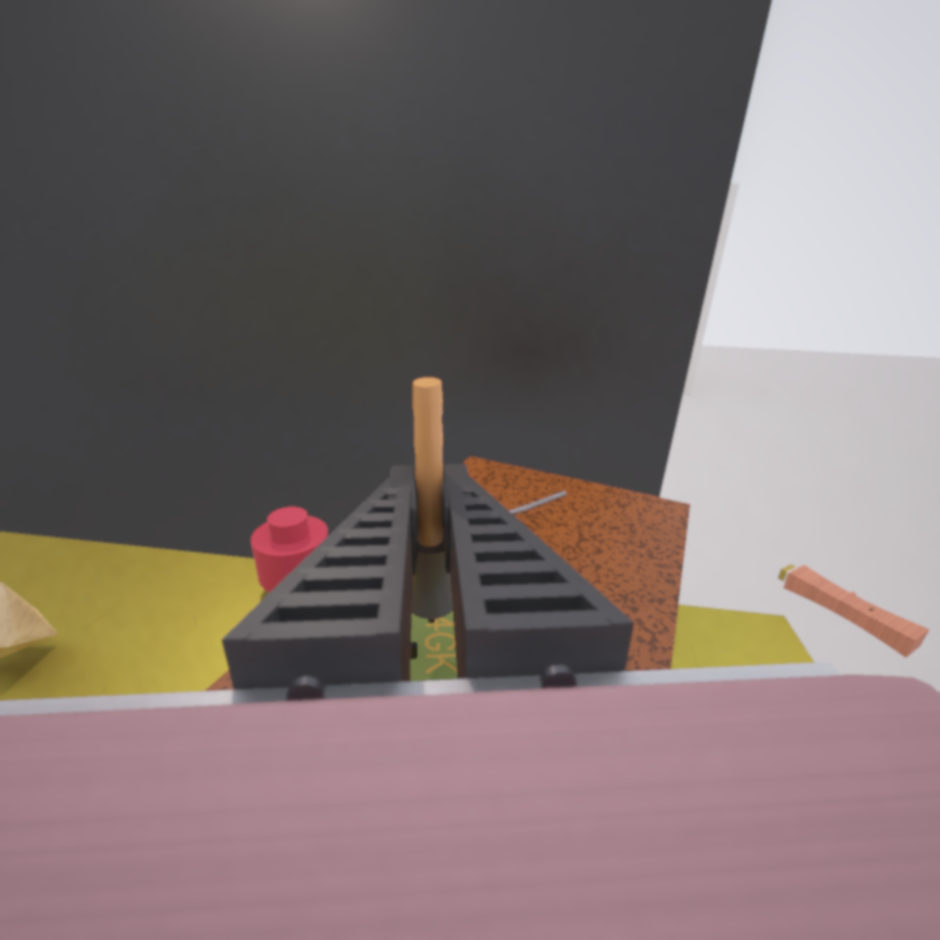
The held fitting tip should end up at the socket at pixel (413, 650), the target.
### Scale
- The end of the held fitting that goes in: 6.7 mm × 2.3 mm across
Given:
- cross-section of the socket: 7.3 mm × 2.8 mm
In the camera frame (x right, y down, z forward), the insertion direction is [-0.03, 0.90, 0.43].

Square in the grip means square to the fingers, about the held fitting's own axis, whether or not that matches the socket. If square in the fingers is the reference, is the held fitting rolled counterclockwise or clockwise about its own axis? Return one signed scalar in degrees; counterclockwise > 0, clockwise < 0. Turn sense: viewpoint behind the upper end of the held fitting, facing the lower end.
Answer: -7.2
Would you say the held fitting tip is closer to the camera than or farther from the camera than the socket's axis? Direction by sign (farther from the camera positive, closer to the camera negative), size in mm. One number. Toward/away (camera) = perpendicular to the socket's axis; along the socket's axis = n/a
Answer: +3.7
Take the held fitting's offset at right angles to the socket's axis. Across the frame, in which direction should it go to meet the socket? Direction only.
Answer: left
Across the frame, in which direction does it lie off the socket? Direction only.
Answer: right
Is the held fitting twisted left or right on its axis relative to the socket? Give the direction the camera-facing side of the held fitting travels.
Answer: left
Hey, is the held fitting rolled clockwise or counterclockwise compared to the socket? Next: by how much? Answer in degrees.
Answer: 7.2 degrees clockwise
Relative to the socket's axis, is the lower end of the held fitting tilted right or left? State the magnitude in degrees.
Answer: 1.2 degrees right
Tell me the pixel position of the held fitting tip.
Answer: (432, 616)
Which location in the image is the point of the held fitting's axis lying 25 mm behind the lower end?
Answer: (430, 548)
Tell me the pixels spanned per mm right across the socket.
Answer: 3.2
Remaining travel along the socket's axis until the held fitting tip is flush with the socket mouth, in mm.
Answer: 10.3 mm
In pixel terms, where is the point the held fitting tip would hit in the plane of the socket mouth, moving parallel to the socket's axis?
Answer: (432, 640)
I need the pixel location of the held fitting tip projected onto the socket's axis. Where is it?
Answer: (412, 625)
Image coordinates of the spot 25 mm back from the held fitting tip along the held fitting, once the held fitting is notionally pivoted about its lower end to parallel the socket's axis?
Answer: (432, 549)
